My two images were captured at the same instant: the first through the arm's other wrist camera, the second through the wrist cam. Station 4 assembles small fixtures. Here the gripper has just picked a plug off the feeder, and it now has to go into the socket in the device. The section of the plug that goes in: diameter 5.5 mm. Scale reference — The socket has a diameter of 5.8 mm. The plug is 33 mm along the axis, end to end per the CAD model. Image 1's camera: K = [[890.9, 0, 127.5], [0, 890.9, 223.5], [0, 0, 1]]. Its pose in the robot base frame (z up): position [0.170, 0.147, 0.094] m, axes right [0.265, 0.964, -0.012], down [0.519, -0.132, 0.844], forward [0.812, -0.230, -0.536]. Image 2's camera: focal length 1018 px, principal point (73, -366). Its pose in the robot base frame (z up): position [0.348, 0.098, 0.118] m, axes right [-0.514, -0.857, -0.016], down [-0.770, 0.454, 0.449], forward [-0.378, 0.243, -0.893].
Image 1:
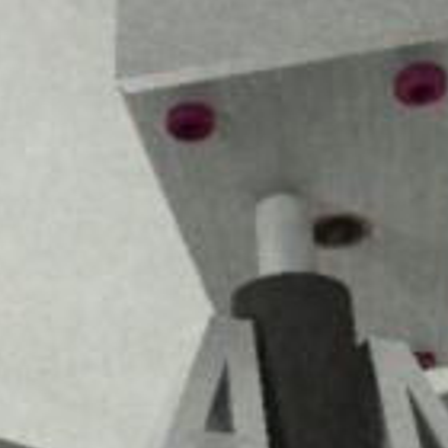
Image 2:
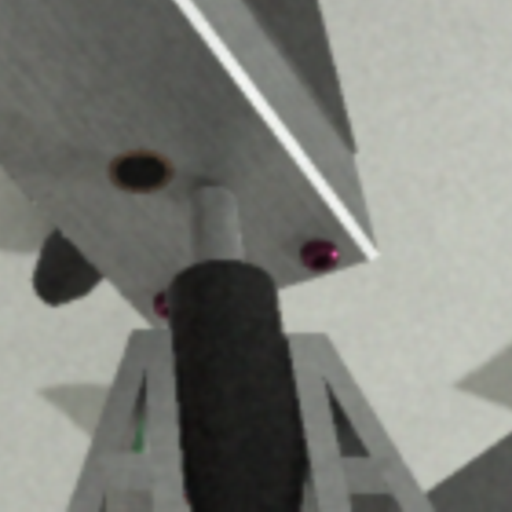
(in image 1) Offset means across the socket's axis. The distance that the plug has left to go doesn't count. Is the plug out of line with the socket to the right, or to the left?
left

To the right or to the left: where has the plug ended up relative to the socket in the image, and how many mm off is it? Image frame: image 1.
To the left, 5.2 mm

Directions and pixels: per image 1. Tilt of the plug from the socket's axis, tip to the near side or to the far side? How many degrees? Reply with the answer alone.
near side, 1.2°
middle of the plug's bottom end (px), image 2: (210, 195)
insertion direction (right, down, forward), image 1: [0.01, -0.84, 0.54]
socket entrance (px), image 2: (140, 171)
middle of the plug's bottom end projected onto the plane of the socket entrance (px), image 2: (210, 194)
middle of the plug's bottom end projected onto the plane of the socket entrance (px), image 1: (281, 201)

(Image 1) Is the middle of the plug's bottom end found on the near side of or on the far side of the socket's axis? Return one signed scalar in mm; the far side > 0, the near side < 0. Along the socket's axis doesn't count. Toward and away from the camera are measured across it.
-7.1

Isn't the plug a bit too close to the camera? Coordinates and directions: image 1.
Yes
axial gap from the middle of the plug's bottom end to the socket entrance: 0.2 mm
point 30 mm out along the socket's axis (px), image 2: (156, 494)
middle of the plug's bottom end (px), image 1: (282, 202)
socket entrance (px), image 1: (336, 231)
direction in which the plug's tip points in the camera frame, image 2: [0.02, -0.43, 0.90]
